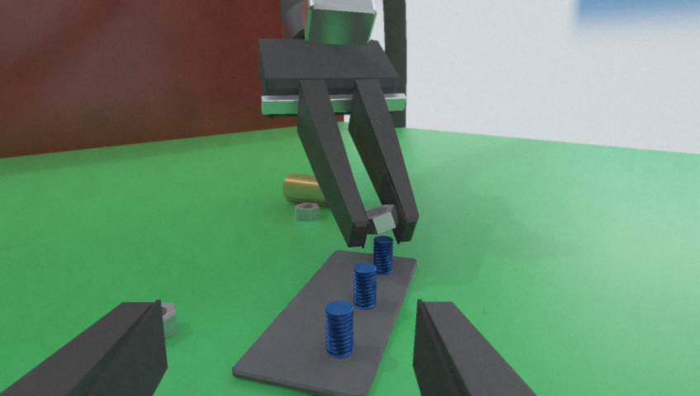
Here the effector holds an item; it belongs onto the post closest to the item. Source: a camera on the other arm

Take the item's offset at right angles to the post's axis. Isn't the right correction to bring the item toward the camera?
Yes
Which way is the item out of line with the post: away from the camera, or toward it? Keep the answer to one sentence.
It is out of line away from the camera.
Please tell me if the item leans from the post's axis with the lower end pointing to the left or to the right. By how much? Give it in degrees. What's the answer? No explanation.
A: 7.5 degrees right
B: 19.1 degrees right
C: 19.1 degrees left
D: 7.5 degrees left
B
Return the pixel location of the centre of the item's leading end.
(382, 227)
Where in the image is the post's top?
(383, 238)
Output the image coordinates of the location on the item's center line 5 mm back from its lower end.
(379, 218)
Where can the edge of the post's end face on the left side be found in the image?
(373, 238)
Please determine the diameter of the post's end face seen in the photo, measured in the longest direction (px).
20 px
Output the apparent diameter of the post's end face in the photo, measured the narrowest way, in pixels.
7 px
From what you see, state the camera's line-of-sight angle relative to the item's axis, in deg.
70.9 degrees
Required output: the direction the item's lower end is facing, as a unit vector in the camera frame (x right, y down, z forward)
[0.33, 0.91, 0.24]
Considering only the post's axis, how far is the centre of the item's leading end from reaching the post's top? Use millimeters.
5 mm
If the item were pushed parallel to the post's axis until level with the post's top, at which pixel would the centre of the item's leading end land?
(382, 237)
